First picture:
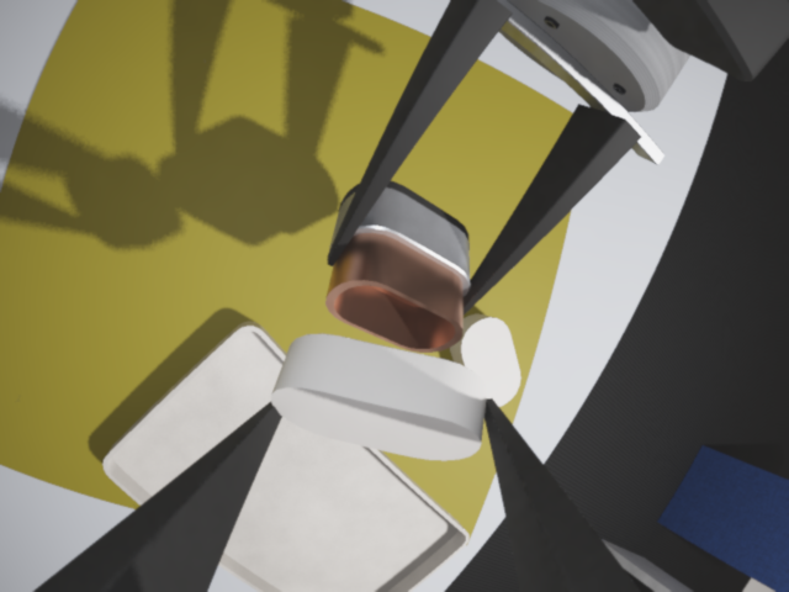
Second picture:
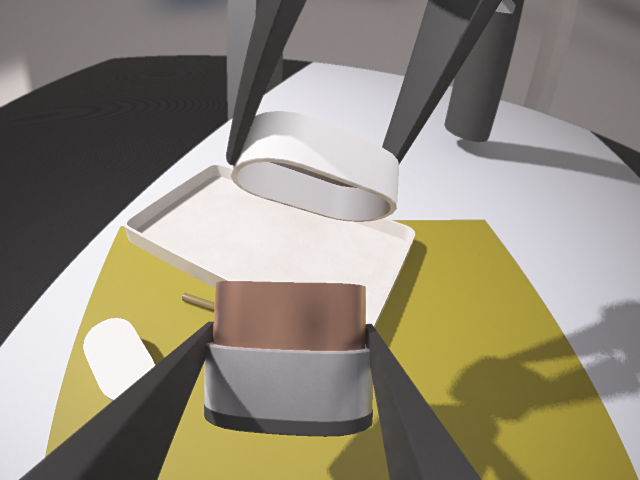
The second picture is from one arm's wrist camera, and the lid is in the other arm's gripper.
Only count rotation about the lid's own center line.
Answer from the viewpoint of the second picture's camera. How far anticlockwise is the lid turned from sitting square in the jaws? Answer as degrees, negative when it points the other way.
9

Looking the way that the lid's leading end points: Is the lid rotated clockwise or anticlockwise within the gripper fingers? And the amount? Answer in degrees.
Clockwise, 9°

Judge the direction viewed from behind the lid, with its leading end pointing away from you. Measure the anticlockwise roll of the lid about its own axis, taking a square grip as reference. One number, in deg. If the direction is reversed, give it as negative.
-9

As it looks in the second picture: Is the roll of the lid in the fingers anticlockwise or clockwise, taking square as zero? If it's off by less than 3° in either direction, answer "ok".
Anticlockwise
